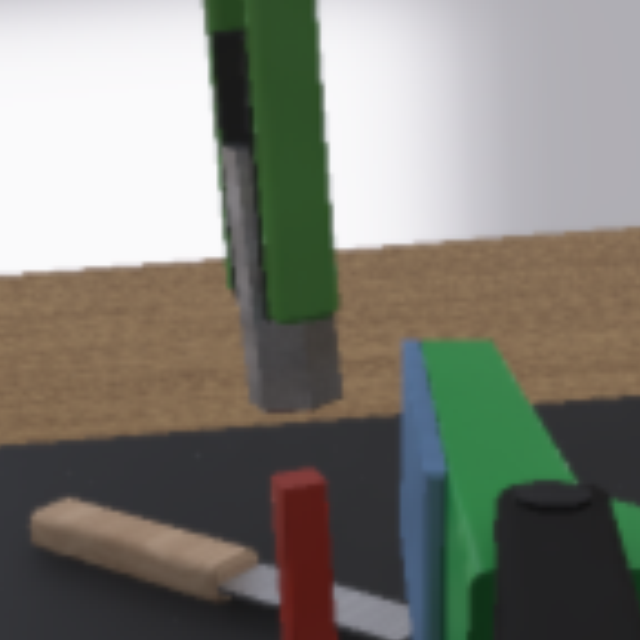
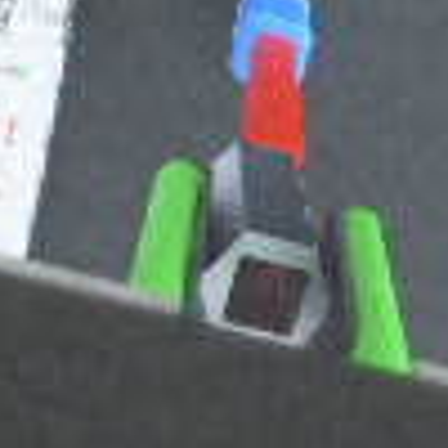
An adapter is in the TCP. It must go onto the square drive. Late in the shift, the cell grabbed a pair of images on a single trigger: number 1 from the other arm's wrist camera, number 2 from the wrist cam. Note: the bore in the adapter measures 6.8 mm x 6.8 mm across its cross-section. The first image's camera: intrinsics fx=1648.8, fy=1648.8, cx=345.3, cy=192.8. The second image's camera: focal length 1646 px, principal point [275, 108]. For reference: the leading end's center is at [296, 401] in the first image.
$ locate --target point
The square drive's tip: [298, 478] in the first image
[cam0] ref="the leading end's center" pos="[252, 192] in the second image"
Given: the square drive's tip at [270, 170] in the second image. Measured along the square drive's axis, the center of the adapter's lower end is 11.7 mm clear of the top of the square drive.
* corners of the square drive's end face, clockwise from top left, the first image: [269, 475], [312, 467], [327, 481], [282, 489]
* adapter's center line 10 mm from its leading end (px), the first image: [288, 329]
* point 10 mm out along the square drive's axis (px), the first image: [293, 408]
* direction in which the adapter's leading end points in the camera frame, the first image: [0.10, 0.98, 0.14]
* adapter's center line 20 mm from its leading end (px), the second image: [259, 246]
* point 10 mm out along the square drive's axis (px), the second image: [270, 194]
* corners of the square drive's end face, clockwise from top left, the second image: [252, 138], [303, 153], [288, 202], [237, 188]
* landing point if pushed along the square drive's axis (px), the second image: [253, 165]
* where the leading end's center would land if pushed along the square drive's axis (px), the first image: [302, 483]
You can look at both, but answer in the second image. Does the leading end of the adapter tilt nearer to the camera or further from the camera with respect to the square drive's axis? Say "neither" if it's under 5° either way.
neither
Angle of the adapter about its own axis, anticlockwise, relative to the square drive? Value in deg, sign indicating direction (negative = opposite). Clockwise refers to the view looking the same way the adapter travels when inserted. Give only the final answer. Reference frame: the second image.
1
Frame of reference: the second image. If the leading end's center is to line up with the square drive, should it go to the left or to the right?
right
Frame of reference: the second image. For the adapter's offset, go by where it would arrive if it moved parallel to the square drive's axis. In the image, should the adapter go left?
No
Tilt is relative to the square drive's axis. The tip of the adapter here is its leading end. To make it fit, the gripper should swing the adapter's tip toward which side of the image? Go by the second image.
Right
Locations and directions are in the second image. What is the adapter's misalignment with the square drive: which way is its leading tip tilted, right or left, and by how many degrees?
Left, 3 degrees
